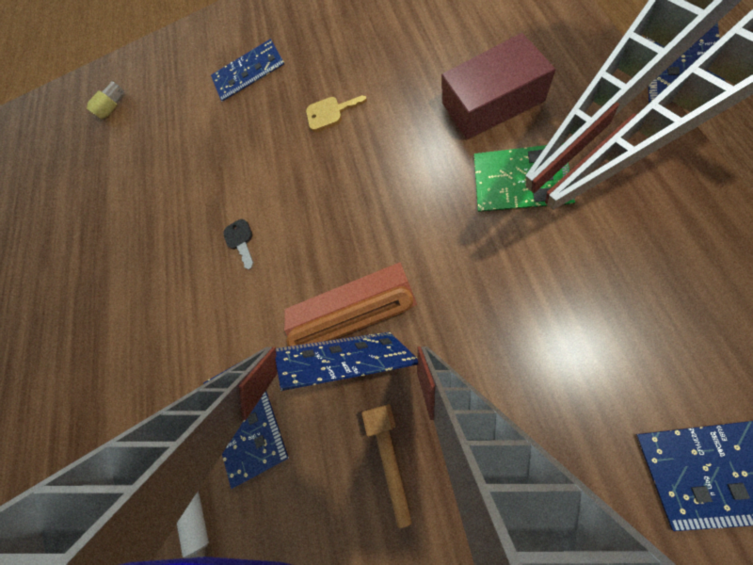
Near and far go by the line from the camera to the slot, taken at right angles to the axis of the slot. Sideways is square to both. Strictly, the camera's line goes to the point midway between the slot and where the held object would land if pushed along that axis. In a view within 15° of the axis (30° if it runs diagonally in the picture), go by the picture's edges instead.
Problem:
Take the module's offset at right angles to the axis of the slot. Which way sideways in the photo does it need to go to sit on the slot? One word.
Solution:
right
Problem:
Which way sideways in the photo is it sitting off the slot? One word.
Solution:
left
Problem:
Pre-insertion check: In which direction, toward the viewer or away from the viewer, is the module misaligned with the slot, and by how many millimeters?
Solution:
Away from the viewer, 7 mm
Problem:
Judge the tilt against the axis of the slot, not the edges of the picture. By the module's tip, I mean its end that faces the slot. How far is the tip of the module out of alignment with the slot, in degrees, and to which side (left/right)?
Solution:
22.4 degrees, left
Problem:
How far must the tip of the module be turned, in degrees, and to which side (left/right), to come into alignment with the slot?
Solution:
22.4 degrees, right
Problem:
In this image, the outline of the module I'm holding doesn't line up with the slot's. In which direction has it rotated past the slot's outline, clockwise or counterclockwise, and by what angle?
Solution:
Clockwise, 22.8°.
